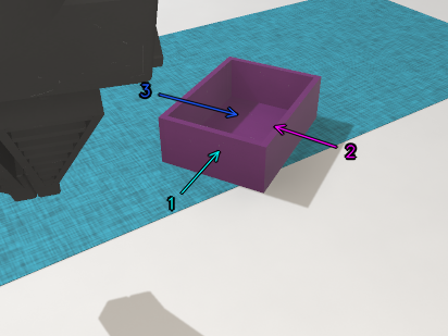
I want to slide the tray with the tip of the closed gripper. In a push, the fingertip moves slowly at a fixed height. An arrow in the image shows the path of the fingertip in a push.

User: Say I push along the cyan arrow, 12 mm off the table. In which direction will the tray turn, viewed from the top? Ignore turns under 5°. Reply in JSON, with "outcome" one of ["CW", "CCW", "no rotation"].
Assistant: {"outcome": "no rotation"}
